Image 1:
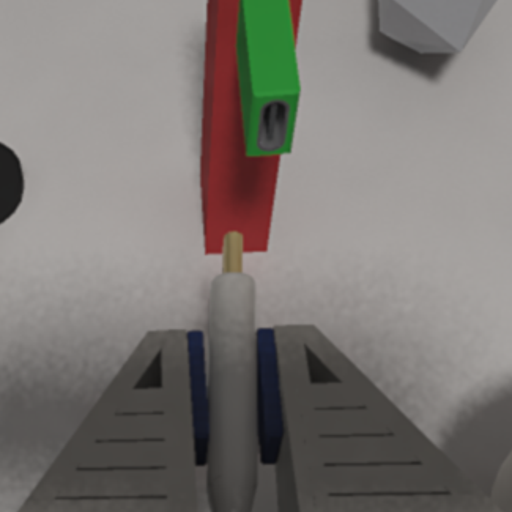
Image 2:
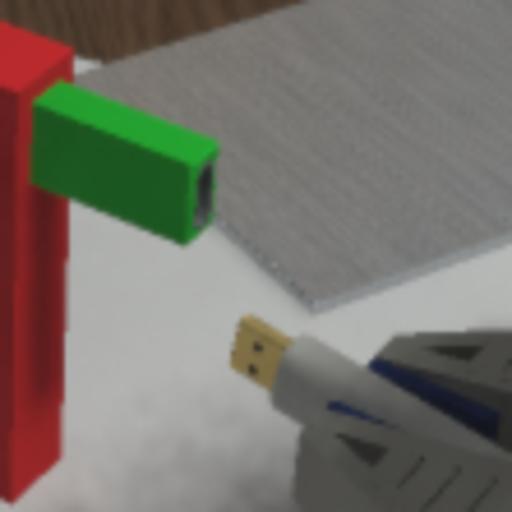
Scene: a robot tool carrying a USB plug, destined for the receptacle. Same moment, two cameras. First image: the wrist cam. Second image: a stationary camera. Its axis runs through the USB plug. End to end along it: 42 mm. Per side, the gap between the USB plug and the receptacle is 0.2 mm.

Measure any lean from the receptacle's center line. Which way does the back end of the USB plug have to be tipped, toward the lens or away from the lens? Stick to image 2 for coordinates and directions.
Toward the lens

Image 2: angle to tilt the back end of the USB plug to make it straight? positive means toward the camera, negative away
+1.9°

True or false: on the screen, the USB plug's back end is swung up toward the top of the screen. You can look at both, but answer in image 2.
False

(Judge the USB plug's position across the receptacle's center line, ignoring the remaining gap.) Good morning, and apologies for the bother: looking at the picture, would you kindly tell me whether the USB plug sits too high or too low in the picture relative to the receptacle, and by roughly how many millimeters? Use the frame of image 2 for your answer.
Too low, by 14 mm

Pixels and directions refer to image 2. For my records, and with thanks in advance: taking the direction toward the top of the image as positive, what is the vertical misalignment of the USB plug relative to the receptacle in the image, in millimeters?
-14 mm

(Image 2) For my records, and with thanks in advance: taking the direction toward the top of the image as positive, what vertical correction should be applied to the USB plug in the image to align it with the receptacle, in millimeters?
+14 mm

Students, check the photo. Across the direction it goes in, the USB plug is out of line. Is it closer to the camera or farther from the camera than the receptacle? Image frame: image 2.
Farther

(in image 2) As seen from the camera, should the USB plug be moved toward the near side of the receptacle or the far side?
near

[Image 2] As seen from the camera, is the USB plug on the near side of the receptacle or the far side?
far
